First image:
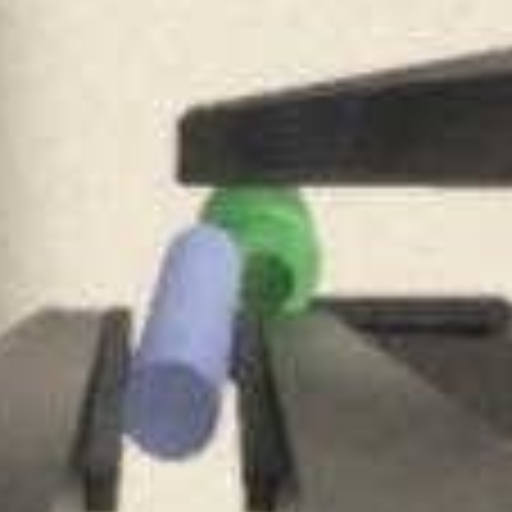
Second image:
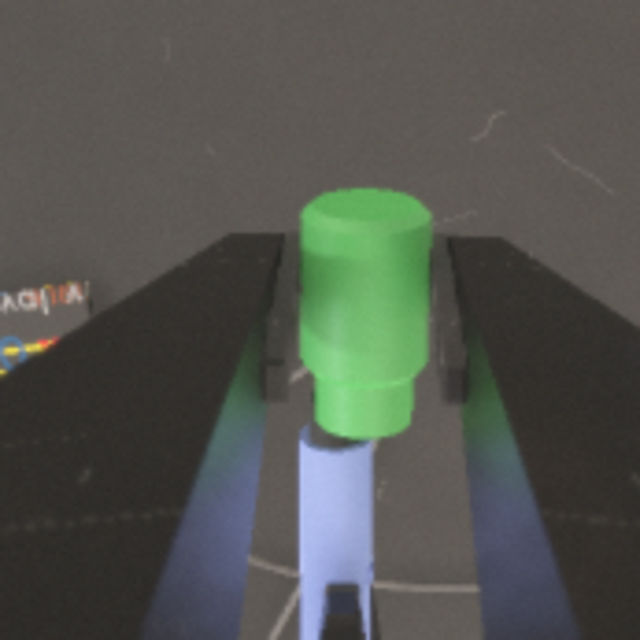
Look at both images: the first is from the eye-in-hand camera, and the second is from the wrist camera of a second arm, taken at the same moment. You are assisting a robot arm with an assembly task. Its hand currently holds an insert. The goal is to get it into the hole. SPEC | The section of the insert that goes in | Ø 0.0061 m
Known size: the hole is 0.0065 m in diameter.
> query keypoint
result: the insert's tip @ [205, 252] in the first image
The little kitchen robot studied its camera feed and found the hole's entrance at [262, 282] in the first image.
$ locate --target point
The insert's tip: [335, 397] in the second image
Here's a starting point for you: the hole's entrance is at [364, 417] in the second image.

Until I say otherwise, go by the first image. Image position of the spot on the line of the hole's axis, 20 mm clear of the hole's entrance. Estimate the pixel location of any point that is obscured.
[270, 343]
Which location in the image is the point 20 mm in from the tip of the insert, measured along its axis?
[192, 310]
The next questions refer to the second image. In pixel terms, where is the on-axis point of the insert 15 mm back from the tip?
[335, 511]
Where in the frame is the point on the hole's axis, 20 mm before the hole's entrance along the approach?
[362, 578]
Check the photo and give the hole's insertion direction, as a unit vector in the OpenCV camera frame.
[0.03, -0.93, -0.36]
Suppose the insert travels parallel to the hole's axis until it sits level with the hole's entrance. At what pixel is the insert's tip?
[335, 394]
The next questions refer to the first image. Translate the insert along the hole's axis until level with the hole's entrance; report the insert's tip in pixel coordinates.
[205, 251]
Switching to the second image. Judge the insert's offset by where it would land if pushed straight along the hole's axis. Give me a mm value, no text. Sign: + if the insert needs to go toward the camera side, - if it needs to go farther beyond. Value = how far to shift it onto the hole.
6
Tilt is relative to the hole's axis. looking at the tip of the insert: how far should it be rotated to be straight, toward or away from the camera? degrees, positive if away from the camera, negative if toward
+4°
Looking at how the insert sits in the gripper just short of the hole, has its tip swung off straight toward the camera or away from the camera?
Its tip has swung 4° toward the camera.
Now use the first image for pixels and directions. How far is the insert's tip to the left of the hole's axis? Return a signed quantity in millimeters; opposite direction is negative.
+6
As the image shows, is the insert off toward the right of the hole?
No
